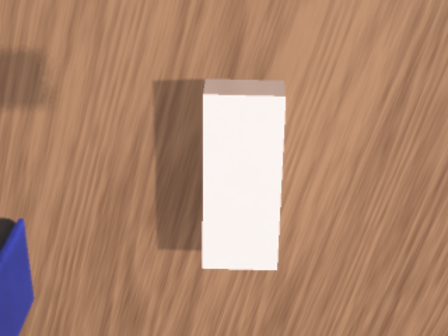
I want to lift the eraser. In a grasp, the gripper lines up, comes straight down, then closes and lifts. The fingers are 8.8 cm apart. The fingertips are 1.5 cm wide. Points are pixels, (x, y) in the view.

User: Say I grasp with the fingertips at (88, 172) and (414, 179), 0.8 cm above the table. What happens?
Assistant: It's held firmly, and lifts cleanly.
